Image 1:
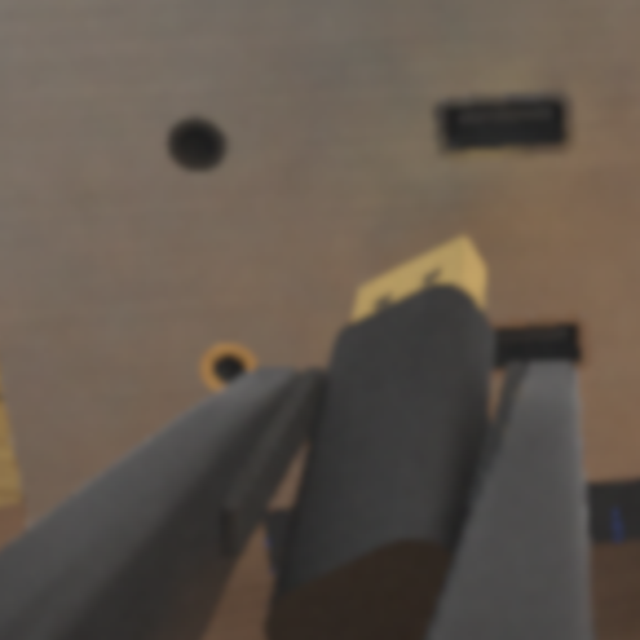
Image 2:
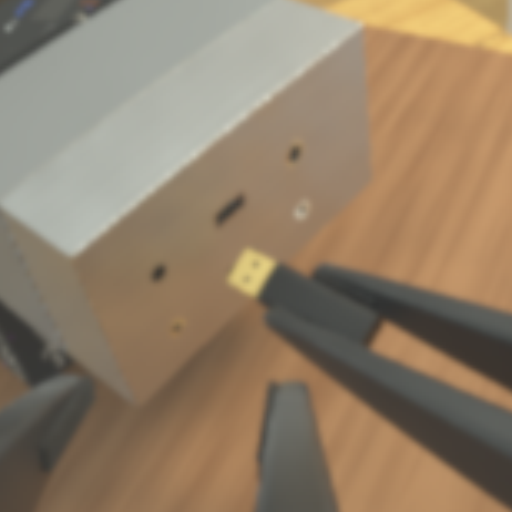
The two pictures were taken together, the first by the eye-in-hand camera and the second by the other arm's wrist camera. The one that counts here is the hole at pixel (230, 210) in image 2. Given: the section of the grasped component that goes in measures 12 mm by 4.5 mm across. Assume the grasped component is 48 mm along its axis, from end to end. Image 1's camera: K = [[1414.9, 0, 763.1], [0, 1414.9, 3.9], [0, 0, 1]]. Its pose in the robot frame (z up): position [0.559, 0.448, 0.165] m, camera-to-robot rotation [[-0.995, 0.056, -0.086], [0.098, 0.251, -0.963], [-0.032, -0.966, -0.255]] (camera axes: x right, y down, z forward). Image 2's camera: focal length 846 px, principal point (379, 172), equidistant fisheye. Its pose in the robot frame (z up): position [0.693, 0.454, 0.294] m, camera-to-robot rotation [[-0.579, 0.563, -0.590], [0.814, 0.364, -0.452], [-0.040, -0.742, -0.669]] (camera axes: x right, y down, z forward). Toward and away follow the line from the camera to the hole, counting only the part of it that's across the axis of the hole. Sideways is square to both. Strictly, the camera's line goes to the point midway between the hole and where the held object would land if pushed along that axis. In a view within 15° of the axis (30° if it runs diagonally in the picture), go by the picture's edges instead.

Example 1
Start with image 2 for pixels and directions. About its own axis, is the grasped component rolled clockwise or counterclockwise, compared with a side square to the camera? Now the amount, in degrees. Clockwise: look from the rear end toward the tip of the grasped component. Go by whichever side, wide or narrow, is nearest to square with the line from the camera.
Unclear from this view: probably between 34° clockwise and 1° counterclockwise. A closer look or another angle would help.

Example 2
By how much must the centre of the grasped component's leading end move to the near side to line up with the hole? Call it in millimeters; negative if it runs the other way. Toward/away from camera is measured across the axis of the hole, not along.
6.2

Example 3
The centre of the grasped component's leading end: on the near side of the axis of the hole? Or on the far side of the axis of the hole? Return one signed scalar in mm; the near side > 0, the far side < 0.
-6.2

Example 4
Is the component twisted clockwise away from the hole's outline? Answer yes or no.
No

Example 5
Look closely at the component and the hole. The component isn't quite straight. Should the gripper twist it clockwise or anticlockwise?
clockwise

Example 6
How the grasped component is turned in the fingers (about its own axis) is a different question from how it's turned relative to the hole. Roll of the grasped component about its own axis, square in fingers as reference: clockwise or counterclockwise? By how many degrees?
Counterclockwise, 26°

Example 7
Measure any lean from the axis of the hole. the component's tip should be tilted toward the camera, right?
no

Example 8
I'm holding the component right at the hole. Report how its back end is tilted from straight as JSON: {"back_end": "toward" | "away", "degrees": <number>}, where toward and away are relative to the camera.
{"back_end": "away", "degrees": 5}
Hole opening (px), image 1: (505, 125)
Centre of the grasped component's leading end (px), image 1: (422, 278)
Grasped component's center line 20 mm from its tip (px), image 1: (406, 388)
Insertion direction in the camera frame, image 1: [-0.10, -0.25, 0.96]
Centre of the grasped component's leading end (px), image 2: (239, 266)
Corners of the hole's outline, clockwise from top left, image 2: (215, 216), (242, 192), (245, 204), (217, 228)
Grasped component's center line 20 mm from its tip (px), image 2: (291, 294)
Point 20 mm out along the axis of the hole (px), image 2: (279, 236)
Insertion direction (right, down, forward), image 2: [-0.81, -0.36, 0.45]
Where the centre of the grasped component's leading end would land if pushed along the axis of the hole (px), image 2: (218, 254)
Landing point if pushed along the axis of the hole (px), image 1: (434, 241)

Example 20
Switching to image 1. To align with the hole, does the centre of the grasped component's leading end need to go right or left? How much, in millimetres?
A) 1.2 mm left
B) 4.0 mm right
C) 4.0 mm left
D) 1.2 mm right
B

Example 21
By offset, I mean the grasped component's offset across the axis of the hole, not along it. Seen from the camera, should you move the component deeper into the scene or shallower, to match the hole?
Shallower

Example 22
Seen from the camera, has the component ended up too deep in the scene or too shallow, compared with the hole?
Too deep
